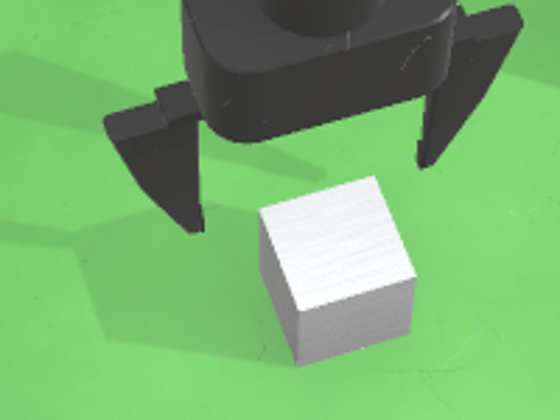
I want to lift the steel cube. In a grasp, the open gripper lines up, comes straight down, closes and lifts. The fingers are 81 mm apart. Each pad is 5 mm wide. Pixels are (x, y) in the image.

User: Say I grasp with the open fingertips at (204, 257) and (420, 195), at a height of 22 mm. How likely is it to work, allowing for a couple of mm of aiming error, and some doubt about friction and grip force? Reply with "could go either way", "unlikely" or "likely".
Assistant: could go either way
